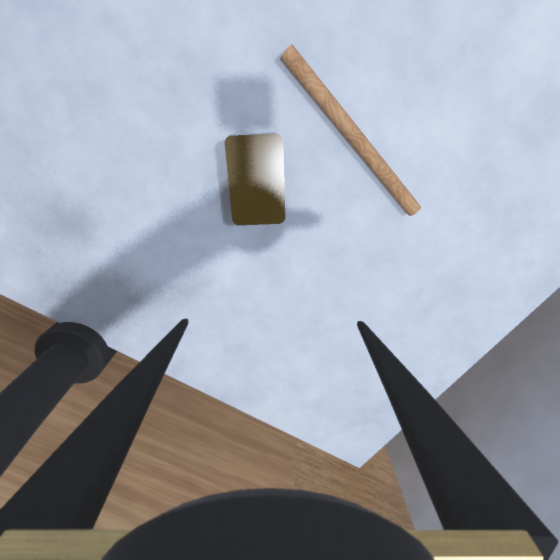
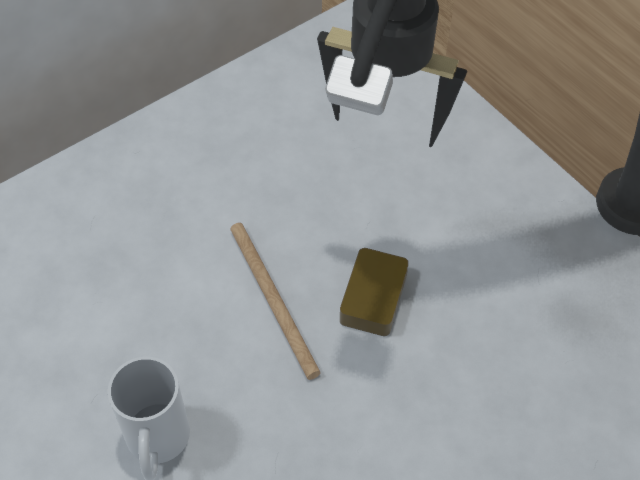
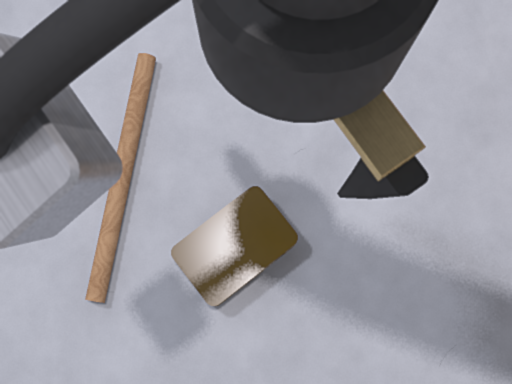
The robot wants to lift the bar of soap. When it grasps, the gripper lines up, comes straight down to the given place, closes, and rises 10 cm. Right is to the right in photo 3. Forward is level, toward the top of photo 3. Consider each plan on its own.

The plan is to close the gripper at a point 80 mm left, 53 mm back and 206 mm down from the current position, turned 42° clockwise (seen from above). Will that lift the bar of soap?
No

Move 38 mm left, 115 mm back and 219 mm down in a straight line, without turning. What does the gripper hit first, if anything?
The bar of soap

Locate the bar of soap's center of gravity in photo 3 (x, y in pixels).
(235, 246)

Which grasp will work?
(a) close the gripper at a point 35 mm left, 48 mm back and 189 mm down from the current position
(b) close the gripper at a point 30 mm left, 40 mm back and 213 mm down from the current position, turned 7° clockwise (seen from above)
(b)

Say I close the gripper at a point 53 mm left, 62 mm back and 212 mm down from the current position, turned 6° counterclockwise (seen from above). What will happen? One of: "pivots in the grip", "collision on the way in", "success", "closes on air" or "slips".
success

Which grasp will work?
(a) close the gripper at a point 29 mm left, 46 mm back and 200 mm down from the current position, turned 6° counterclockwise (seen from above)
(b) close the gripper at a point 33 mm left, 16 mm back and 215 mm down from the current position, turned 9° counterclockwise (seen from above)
(a)
